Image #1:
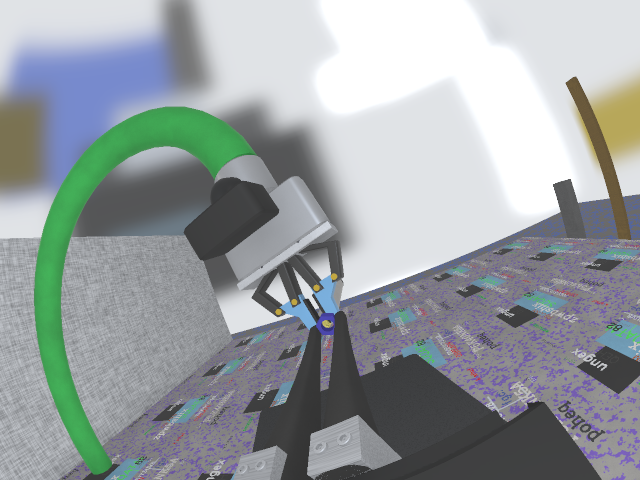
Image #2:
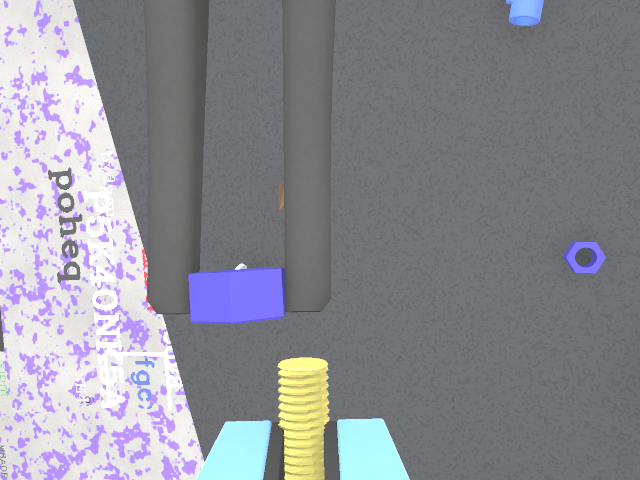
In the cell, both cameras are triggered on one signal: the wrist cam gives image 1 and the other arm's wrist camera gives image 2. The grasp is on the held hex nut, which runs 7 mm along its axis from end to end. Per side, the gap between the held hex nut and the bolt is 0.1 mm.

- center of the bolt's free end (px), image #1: (323, 329)
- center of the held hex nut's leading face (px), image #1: (328, 322)
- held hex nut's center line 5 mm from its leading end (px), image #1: (327, 324)
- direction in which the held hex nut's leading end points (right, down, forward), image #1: [0.09, -0.08, 0.99]
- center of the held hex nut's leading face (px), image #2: (241, 317)
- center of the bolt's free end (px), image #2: (302, 362)
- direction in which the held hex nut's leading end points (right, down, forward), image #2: [0.06, 1.00, -0.02]
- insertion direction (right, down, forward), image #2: [0.02, 1.00, -0.02]
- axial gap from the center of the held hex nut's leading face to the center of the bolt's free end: 7.8 mm
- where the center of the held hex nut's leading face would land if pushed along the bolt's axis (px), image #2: (242, 371)
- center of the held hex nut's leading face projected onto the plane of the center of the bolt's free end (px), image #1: (329, 317)
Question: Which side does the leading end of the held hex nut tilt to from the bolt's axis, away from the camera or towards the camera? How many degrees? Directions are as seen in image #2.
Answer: 0.2° towards
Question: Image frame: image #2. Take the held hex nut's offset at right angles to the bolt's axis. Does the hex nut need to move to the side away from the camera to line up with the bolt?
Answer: Yes
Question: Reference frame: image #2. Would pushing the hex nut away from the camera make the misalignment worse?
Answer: No
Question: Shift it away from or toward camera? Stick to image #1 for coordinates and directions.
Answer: Away
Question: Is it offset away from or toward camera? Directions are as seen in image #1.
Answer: Toward
